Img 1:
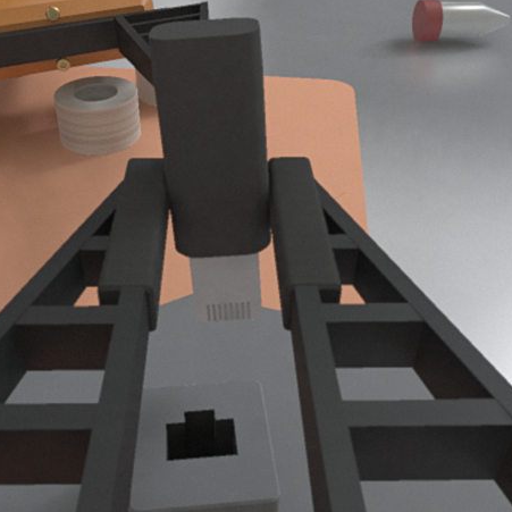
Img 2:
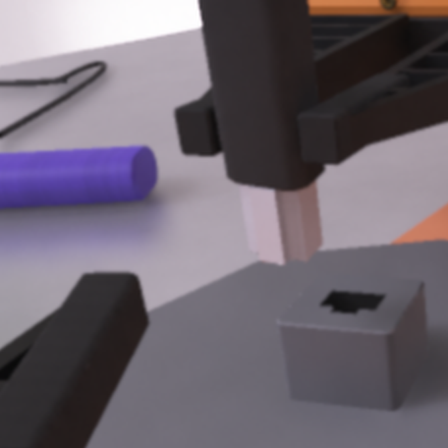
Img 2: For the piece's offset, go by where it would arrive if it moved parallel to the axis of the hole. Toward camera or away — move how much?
10 mm away from the camera.
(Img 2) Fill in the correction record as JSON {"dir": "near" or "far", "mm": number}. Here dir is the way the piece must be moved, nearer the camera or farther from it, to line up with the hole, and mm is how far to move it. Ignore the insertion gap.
{"dir": "far", "mm": 10}
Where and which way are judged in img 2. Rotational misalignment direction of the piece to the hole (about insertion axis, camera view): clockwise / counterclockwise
clockwise
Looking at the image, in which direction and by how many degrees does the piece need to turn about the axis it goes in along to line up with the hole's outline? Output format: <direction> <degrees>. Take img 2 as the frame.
counterclockwise 4.6
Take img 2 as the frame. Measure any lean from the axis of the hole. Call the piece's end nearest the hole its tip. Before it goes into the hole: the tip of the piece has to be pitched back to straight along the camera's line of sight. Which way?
Toward the lens
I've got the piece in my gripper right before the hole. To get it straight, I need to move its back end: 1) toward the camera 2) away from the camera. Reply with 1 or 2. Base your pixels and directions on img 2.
2
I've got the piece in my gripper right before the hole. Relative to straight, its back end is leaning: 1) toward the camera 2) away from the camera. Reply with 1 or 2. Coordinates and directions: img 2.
1
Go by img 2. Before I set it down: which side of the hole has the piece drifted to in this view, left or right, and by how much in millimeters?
Left, 11 millimeters
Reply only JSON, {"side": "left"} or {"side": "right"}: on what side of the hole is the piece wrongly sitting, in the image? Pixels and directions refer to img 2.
{"side": "left"}
